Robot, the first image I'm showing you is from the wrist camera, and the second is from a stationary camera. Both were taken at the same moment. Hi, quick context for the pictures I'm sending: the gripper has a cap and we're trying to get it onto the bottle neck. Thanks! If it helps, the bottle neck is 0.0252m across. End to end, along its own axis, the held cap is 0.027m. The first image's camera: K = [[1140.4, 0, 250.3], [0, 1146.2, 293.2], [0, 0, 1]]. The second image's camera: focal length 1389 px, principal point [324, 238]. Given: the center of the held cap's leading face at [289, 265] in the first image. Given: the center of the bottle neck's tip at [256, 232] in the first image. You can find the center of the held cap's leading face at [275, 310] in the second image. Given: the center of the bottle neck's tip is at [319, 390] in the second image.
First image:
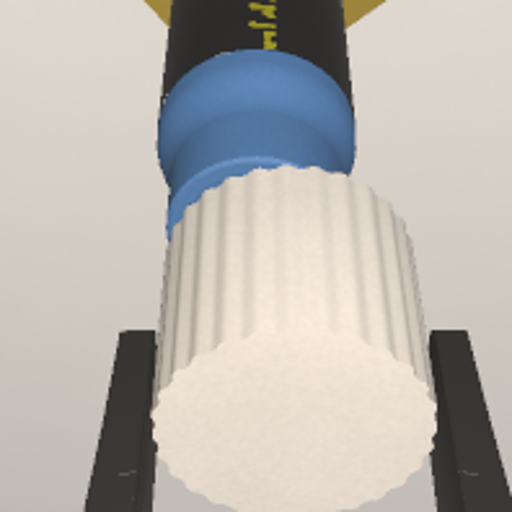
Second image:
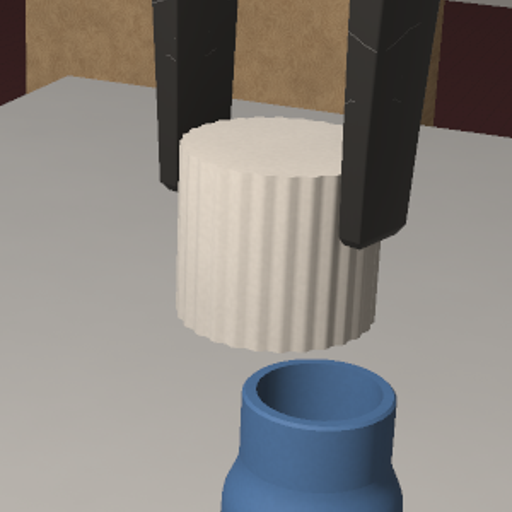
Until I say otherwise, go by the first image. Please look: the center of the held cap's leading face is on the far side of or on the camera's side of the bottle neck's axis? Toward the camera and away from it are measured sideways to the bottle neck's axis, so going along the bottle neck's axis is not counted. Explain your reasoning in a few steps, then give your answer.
The first image: leading end at [289, 265], bottle neck at [256, 232]
The second image: leading end at [275, 310], bottle neck at [319, 390]
Let g be the gap along the axis, d the offset away from the first image's camera, and s the offset to the right in the first image
s ≈ 4.3 mm
In the first image it looks 4.1 mm out along the axis: 0.64 g + 0.77 d - 0.02 s = 4.1
In the second image it looks 12.0 mm out along the axis: 0.89 g + 0.37 d + 0.25 s = 12.0
Solving: g = 15.3 mm, d = -7.3 mm
Final answer: camera's side
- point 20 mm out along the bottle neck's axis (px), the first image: [255, 334]
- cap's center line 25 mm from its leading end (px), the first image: [293, 418]
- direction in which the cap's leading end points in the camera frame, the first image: [0.00, -0.68, 0.73]
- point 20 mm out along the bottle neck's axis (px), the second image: [327, 276]
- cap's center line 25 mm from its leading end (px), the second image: [283, 157]
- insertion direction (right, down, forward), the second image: [-0.06, 0.94, 0.35]
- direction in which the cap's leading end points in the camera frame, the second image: [-0.06, 0.94, 0.35]
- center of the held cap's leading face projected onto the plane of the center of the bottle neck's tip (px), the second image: [271, 397]
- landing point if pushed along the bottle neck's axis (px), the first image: [287, 190]
